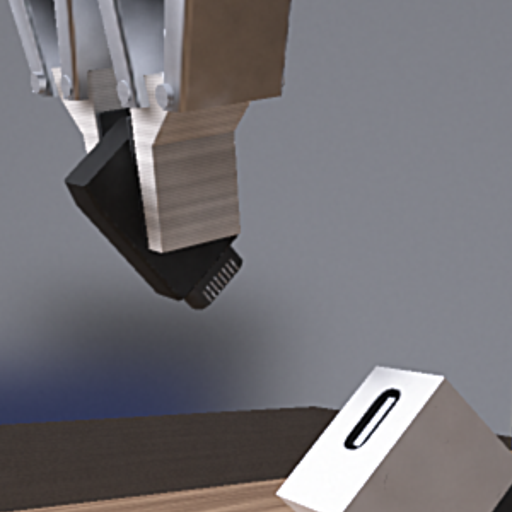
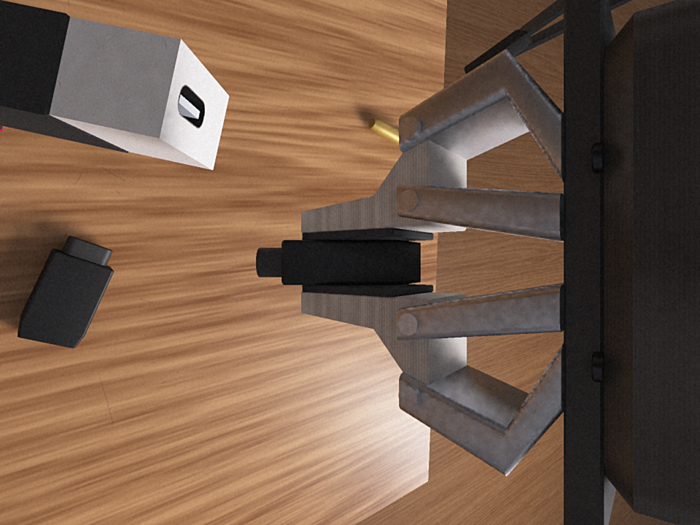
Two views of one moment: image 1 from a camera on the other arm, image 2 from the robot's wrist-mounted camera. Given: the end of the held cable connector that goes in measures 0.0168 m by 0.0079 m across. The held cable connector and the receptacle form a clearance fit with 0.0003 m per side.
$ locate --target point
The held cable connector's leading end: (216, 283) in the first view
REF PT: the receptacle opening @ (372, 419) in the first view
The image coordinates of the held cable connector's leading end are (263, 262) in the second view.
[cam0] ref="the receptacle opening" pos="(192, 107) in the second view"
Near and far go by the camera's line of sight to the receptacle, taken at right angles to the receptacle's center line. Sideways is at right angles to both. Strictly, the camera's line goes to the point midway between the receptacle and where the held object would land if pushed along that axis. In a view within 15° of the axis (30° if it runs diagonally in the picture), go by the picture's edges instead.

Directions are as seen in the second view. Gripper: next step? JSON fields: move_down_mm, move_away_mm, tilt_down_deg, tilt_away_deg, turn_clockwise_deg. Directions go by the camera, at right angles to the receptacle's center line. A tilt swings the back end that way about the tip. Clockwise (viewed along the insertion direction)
{"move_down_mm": -39.2, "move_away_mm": 12.5, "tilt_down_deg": 12, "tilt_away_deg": -2, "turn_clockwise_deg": 0}
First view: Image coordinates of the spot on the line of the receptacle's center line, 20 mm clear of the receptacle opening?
(315, 359)
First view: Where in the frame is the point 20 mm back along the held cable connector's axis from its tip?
(166, 224)
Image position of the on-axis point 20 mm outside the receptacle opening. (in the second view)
(256, 121)
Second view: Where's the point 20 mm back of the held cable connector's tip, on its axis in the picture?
(334, 262)
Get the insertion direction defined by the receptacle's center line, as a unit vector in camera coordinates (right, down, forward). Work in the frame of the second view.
[-0.97, -0.22, 0.05]
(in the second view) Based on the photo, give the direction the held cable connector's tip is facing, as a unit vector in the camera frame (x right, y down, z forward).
[-1.00, 0.00, 0.04]
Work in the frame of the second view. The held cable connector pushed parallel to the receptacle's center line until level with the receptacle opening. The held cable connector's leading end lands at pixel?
(150, 236)
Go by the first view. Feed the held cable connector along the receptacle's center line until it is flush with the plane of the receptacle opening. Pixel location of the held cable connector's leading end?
(305, 375)
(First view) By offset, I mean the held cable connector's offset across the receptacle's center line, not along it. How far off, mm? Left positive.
4.0 mm
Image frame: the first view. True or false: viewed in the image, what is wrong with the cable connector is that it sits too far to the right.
False
